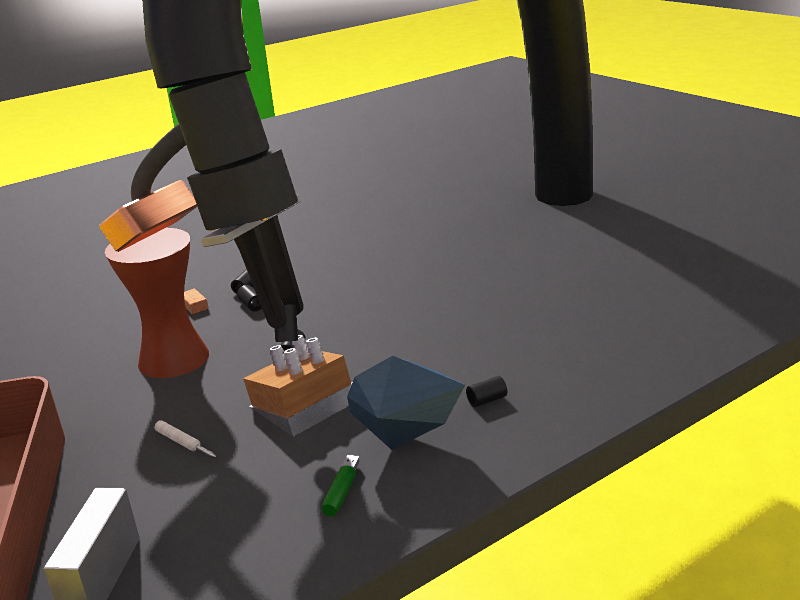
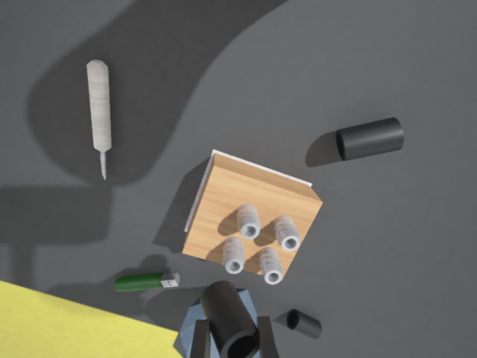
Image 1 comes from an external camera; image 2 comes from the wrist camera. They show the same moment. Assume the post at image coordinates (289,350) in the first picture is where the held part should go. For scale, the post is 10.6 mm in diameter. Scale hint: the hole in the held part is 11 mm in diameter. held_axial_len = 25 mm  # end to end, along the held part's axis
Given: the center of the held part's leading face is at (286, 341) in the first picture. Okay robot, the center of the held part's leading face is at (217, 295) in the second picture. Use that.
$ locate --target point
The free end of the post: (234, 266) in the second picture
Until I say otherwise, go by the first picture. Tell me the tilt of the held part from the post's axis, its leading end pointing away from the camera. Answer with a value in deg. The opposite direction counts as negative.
-15
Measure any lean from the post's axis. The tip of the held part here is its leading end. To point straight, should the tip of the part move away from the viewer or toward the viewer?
away
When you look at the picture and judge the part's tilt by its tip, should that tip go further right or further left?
The tip should go further right.
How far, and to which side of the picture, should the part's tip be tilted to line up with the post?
13° to the right
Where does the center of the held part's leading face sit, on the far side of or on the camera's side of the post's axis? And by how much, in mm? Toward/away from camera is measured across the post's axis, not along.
camera's side, 9.9 mm
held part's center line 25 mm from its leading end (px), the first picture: (284, 305)
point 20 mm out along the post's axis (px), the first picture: (282, 324)
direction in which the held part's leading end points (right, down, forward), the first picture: [0.07, 1.00, -0.01]
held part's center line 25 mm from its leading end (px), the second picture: (241, 347)
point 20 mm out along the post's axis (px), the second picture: (236, 301)
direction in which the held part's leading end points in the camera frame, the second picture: [-0.38, -0.31, 0.87]
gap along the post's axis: 10.3 mm
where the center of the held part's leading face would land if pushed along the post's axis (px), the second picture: (218, 278)
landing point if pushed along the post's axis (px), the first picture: (290, 354)
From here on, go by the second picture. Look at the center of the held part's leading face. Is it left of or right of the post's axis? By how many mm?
left, 7.6 mm
